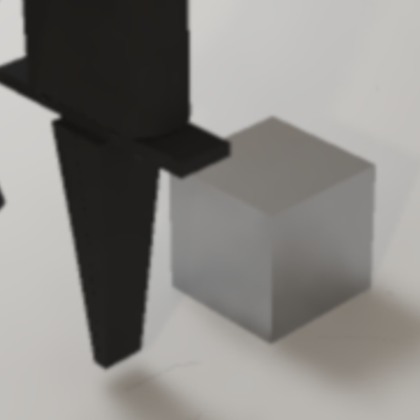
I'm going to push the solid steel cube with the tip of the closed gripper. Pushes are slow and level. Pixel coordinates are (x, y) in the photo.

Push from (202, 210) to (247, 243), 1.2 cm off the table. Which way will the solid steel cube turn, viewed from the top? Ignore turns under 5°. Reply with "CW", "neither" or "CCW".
neither
